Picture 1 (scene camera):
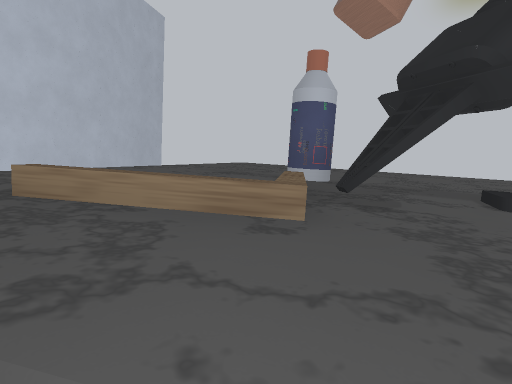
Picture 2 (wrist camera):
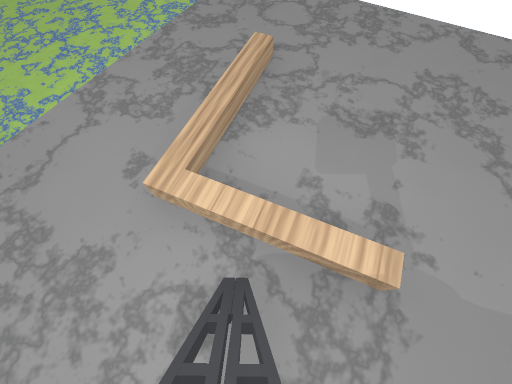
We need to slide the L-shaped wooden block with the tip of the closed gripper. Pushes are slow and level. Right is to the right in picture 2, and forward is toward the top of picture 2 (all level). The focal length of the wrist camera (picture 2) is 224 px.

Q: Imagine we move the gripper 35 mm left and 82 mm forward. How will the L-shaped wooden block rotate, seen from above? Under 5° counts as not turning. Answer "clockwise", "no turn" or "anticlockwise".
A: clockwise

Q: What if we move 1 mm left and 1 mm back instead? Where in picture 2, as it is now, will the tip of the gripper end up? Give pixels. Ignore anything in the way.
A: [233, 284]

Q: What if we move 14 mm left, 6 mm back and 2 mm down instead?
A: [206, 295]

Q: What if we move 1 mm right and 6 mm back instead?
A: [237, 296]

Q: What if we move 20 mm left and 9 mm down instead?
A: [197, 283]
